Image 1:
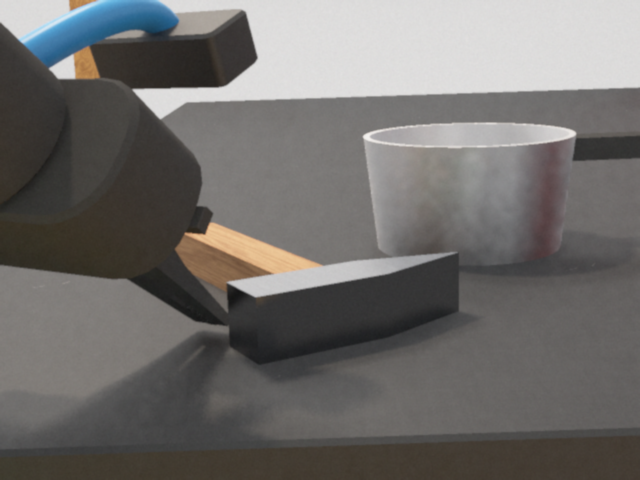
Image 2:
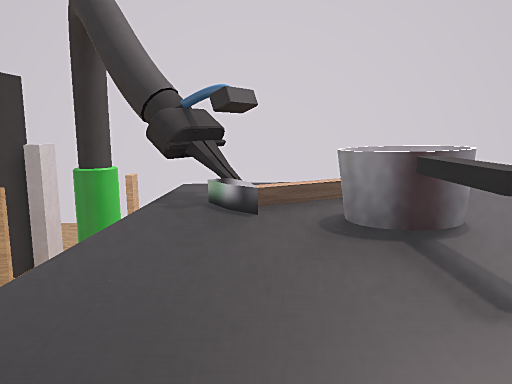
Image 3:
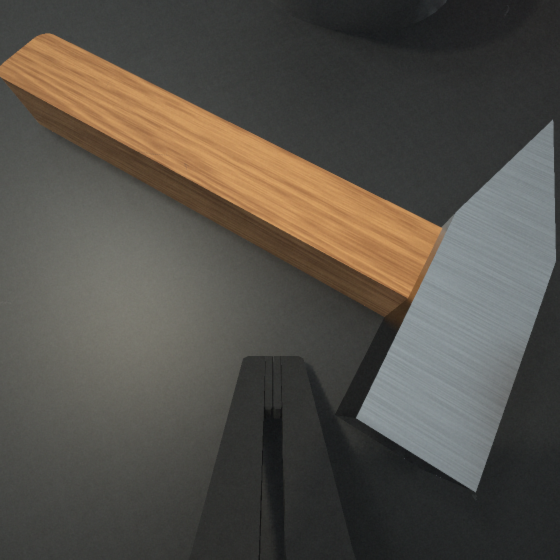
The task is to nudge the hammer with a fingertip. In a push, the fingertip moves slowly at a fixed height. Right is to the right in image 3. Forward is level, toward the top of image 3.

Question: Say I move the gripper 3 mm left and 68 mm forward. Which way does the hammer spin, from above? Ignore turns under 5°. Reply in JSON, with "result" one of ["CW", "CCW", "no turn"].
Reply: {"result": "CW"}
